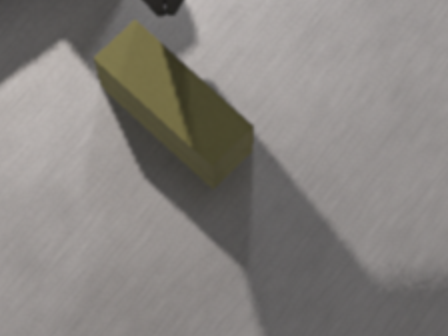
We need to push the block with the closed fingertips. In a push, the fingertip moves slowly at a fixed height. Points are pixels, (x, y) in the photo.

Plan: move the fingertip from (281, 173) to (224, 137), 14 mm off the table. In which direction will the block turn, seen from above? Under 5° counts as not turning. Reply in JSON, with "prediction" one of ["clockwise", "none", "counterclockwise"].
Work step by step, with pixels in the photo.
In the photo, it goes mostly left.
The center of mass is at (174, 105).
The push's line passes through the center of mass.
Pushing left, through the center of mass, slides it with almost no turn.
Answer: {"prediction": "none"}
